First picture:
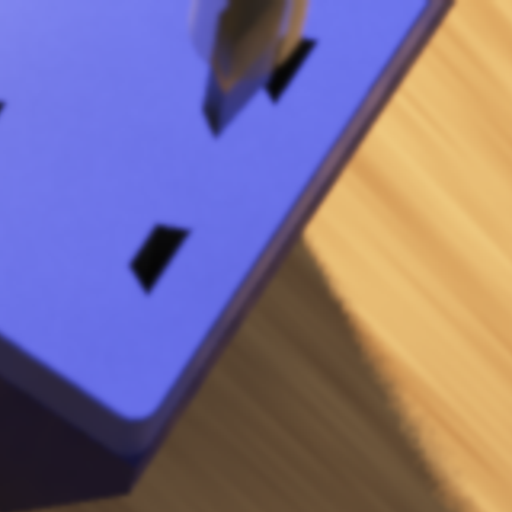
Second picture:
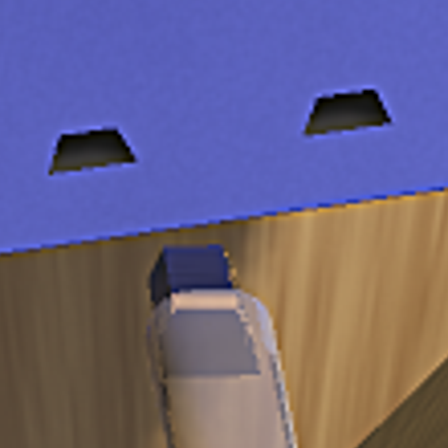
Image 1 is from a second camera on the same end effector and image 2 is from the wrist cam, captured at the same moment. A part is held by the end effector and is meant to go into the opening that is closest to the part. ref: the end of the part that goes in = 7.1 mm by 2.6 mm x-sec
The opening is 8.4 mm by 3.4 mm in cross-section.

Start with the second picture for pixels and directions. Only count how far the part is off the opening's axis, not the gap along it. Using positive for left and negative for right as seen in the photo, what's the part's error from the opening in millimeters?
-7.0 mm

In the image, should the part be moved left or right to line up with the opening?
Left

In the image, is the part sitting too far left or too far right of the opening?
Right

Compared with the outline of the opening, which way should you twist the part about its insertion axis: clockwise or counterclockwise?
Twist it counterclockwise.

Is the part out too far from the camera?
Yes

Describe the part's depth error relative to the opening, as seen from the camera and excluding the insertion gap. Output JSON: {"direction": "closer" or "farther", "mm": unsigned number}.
{"direction": "farther", "mm": 1.4}
